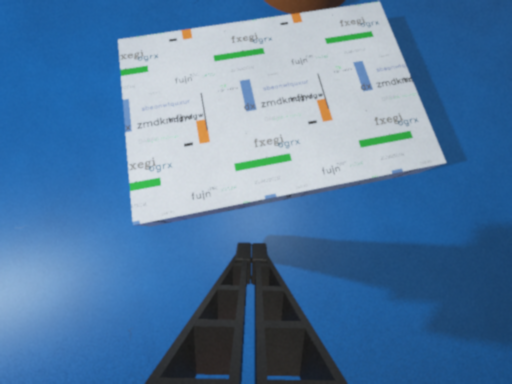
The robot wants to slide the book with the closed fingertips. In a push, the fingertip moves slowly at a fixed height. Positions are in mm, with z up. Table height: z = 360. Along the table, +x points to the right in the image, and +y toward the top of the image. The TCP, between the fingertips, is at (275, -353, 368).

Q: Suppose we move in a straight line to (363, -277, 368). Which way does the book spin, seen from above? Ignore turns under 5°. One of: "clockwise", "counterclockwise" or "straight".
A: counterclockwise

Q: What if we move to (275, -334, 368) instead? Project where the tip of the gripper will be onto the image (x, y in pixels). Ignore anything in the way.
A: (251, 220)

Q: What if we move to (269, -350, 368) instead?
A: (241, 249)
